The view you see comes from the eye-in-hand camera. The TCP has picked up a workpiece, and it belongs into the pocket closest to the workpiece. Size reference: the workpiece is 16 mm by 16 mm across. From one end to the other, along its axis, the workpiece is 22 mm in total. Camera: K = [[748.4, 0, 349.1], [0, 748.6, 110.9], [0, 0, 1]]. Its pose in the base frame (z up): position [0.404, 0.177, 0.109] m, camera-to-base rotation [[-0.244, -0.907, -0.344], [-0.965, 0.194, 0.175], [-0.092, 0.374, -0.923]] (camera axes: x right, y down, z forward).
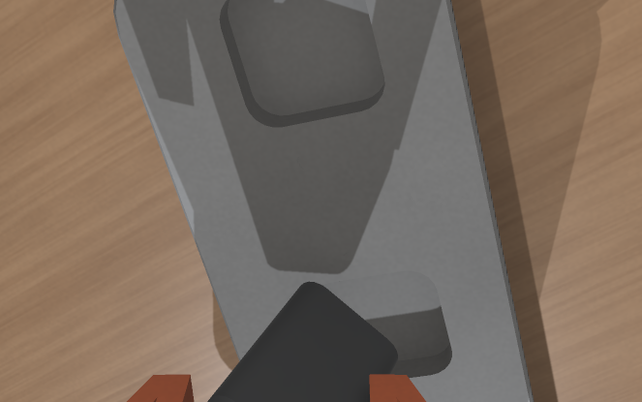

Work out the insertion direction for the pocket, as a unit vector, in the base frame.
[0.00, 0.00, -1.00]
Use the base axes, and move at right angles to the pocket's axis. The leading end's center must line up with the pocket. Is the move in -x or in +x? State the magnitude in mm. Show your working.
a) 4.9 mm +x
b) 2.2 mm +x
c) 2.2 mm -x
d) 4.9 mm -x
Move right ≈ 6.7 mm, along [-0.34, -0.94, 0.00]
Move away from the camera ≈ 2.8 mm, along [-0.94, 0.34, 0.00]
x: 6.7 × -0.34 + 2.8 × -0.94 = -4.9 mm
Answer: d
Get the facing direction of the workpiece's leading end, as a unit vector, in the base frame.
[-0.01, -0.35, -0.94]
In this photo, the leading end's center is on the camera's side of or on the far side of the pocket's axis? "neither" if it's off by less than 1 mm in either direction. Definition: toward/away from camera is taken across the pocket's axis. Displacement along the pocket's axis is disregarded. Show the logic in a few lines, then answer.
Leading end at [331, 340], pocket at [381, 329]
Gap along the axis ≈ 7.3 mm
Pushed straight in, it lands at [337, 307]
Its miss has a component of 16.0 px towards the camera
Scale that way ≈ 5.63 px/mm
Offset = 16.0 / 5.63 = 2.8 mm
Answer: Camera's side
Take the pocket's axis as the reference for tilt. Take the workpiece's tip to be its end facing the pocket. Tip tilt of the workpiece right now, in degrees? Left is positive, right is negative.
-19°
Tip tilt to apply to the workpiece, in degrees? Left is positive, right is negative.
+19°
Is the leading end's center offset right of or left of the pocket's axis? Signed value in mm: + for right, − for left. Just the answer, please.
-6.7
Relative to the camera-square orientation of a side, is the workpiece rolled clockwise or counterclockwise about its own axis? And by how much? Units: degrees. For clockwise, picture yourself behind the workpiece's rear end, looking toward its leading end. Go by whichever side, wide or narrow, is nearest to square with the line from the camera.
6° clockwise
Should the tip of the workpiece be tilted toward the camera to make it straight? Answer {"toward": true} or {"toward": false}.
{"toward": false}
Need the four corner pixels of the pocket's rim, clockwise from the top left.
[303, 286], [431, 266], [457, 371], [336, 387]
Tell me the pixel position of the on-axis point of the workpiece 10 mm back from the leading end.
[296, 393]
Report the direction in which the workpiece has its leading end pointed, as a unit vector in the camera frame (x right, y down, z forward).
[0.42, -0.41, 0.81]
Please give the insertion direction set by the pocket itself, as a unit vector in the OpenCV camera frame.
[0.09, -0.37, 0.92]
